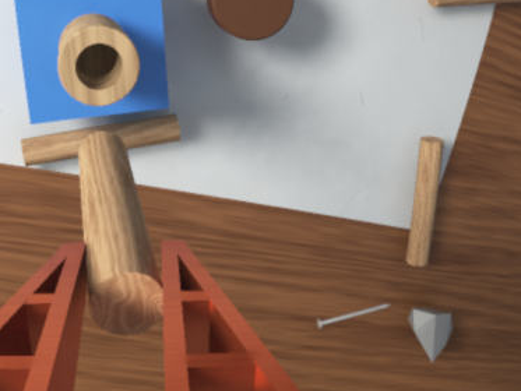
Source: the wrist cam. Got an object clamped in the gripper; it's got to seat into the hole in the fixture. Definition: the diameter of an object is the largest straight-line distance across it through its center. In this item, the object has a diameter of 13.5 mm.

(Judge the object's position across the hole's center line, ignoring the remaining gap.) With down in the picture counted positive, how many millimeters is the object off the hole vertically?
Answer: 17.7 mm
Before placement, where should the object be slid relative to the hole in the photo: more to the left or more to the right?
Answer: It should be slid more to the right.
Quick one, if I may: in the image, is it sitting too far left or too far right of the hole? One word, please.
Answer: left
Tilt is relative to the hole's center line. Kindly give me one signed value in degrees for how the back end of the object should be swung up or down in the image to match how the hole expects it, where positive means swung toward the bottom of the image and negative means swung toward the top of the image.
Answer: -3.0°
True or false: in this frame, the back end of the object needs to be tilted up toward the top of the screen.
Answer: True
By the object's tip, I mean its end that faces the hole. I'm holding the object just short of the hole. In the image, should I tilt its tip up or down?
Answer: Down
